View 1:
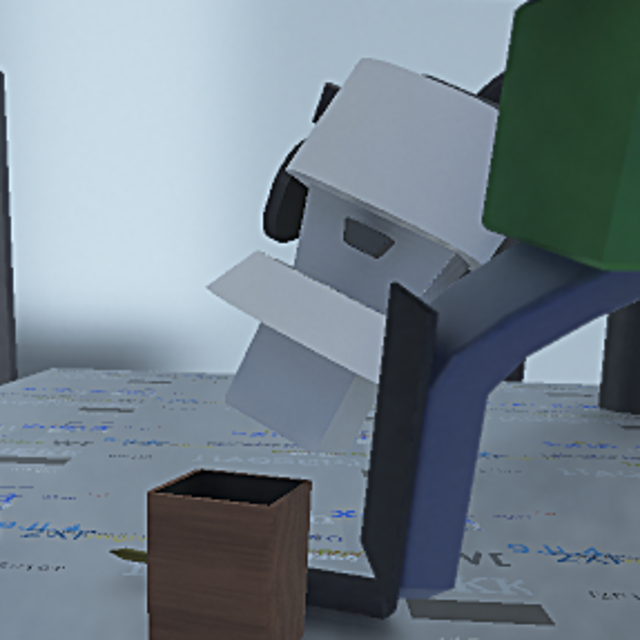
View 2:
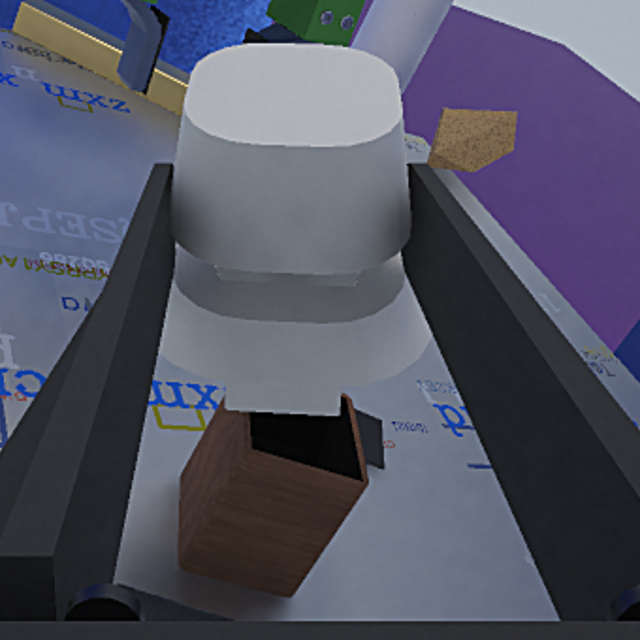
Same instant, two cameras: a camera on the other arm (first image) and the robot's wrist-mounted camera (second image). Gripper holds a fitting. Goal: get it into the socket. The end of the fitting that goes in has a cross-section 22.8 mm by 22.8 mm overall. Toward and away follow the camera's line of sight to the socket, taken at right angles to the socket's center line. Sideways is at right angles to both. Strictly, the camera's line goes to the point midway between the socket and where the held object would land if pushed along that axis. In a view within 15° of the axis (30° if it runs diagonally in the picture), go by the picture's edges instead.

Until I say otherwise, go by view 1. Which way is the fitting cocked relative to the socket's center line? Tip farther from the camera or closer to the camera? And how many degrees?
farther, 3°
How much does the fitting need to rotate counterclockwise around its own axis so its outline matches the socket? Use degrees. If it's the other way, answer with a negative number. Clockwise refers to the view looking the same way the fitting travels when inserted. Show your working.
Across its tip, its midline runs from (246, 404) to (329, 452)
Matched to the socket, that would run from (244, 404) to (330, 452)
So it's rolled about 5° clockwise
Answer: 5
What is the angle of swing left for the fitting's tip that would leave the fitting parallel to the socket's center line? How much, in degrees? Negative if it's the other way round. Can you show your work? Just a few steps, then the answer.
Tip at (287, 427)
50 mm back along its center line: (403, 201)
If it were straight, that would be at (298, 176)
The difference has a component of 105.2 px right
At about 5.11 px/mm, that's 105.2 / 5.11 = 20.6 mm
Its tail end leans asin(20.6 / 50) = 24° that way, so its tip points left
Answer: -24
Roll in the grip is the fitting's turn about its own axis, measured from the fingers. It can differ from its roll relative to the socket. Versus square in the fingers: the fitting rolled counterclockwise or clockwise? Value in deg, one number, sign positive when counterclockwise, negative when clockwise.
-4
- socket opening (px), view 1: (232, 486)
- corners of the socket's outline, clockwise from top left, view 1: (153, 492), (201, 469), (306, 480), (269, 505)
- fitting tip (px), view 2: (283, 373)
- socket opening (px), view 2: (302, 421)
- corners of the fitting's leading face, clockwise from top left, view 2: (236, 334), (335, 339), (336, 416), (228, 410)
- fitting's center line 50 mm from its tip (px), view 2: (290, 175)
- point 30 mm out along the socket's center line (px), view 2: (363, 320)
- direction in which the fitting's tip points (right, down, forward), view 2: [0.00, 0.83, 0.55]
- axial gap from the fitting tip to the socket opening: 13.3 mm
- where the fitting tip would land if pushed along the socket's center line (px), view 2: (258, 418)
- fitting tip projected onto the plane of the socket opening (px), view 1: (284, 488)
